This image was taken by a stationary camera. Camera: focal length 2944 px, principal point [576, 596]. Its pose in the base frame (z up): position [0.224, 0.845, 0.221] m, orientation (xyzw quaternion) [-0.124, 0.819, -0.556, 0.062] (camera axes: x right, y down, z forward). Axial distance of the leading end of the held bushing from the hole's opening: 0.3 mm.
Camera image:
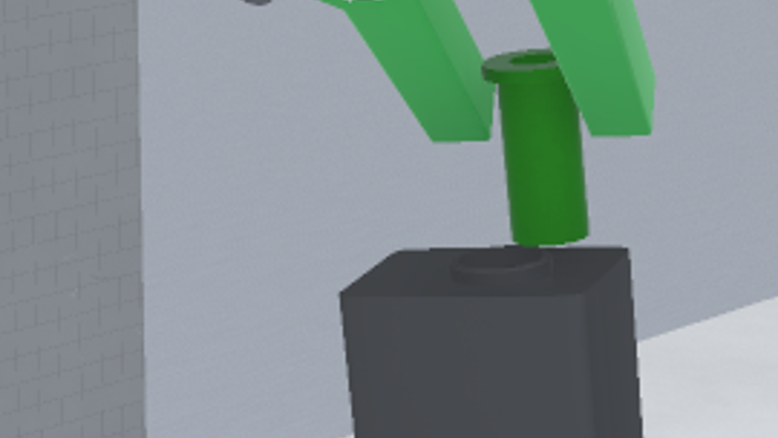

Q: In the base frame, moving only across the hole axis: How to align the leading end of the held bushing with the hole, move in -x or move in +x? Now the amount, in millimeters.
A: +x, 4.5 mm
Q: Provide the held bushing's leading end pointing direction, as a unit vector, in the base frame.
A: [-0.12, -0.02, -0.99]
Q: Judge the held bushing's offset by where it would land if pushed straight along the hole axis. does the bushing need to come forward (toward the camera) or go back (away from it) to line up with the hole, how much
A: forward, 9.8 mm
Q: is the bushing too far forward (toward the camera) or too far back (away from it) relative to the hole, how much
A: too far back, 9.8 mm
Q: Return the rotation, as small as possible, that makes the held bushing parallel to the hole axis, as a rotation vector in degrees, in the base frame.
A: [1, 0, 0]
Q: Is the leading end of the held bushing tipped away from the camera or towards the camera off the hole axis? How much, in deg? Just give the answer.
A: Away, 1.2 degrees
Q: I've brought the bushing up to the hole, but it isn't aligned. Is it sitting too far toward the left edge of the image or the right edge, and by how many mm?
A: The right edge, 7.9 mm
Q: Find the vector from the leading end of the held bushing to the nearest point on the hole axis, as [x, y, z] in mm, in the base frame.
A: [4.5, 11.8, -0.5]
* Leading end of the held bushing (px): [550, 236]
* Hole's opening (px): [500, 257]
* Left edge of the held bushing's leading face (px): [511, 239]
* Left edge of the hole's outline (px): [456, 261]
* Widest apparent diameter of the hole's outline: 88 px
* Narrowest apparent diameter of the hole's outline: 20 px
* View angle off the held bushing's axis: 75.8 degrees
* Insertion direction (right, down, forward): [0.08, 0.94, 0.34]
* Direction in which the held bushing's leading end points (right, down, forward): [0.08, 0.93, 0.36]
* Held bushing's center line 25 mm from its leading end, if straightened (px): [537, 73]
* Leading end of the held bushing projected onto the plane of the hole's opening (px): [550, 238]
